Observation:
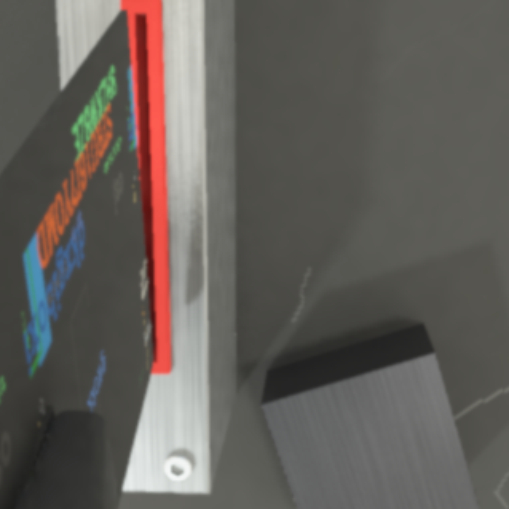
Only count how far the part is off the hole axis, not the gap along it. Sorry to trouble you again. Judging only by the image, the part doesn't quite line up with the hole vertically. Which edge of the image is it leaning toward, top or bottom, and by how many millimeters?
Top, 1 mm
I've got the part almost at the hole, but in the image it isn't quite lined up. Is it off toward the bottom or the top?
top
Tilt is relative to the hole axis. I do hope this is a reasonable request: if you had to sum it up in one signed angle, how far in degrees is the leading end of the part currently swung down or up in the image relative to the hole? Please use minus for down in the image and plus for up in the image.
+13°
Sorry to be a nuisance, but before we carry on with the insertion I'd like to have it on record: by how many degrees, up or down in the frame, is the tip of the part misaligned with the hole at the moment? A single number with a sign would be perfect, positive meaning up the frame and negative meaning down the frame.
+13°
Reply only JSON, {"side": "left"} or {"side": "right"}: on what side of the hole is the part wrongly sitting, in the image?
{"side": "right"}
